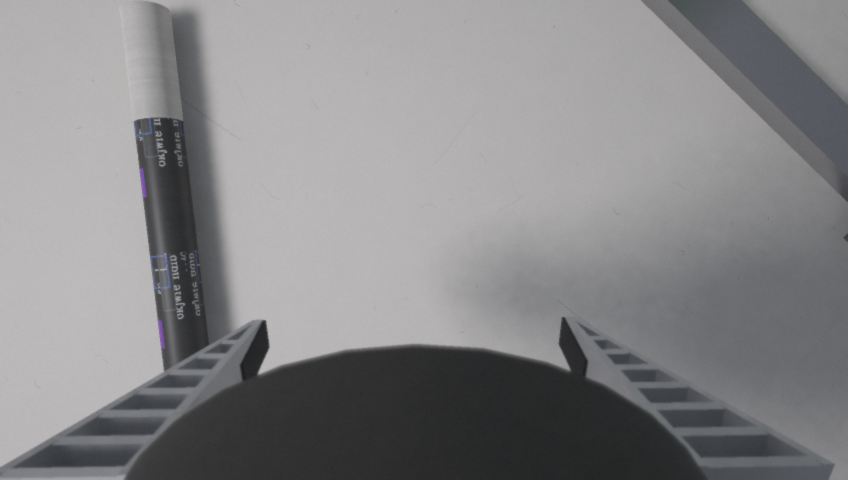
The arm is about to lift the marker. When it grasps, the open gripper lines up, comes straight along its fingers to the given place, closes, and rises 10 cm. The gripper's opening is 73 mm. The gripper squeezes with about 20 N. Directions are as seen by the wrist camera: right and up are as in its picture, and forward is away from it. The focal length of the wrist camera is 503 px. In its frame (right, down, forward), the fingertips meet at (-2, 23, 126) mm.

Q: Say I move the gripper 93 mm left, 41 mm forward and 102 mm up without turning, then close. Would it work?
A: No.

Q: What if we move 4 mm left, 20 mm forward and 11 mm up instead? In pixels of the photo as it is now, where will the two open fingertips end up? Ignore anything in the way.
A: (274, 283) and (526, 281)

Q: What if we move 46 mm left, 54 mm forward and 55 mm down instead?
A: (187, 459) and (392, 456)

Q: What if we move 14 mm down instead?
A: (268, 390) and (559, 386)
